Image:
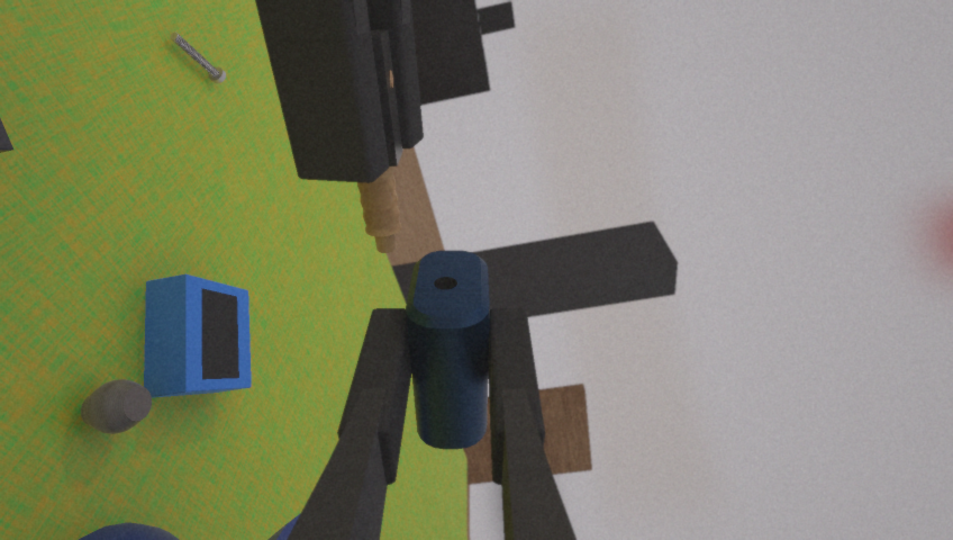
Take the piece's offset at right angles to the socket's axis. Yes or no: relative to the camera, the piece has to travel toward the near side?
Yes

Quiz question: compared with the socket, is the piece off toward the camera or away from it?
Away from it

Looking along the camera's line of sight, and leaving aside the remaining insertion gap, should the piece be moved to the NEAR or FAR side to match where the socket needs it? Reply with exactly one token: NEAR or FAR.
NEAR

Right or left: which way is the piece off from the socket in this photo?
It's off to the left.

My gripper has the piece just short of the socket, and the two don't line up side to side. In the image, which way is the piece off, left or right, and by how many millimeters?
Left, 13.6 mm

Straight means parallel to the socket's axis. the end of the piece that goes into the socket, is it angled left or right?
right

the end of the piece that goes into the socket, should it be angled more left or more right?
left
